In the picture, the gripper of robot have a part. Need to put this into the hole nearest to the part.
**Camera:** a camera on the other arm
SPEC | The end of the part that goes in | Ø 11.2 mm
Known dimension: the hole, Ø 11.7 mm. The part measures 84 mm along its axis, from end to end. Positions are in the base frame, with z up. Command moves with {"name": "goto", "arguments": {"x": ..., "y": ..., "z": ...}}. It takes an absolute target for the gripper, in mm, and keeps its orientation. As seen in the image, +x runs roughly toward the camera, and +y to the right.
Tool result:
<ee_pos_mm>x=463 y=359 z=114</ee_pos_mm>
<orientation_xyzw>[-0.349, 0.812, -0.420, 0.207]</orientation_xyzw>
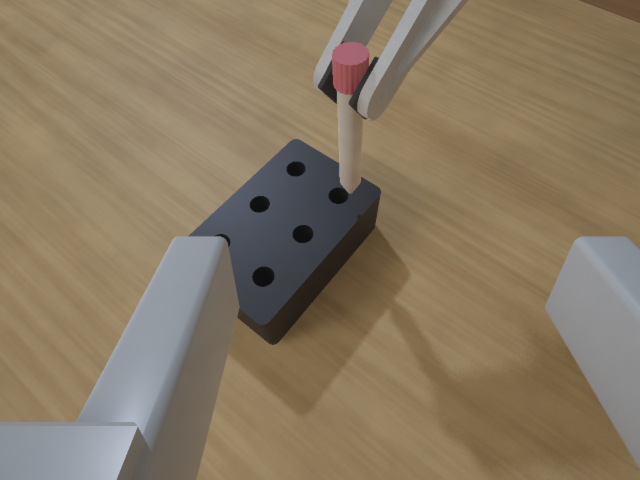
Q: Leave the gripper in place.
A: {"name": "goto", "arguments": {"x": 463, "y": 359, "z": 114}}
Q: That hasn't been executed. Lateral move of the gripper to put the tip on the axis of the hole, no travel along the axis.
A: {"name": "goto", "arguments": {"x": 458, "y": 353, "z": 114}}
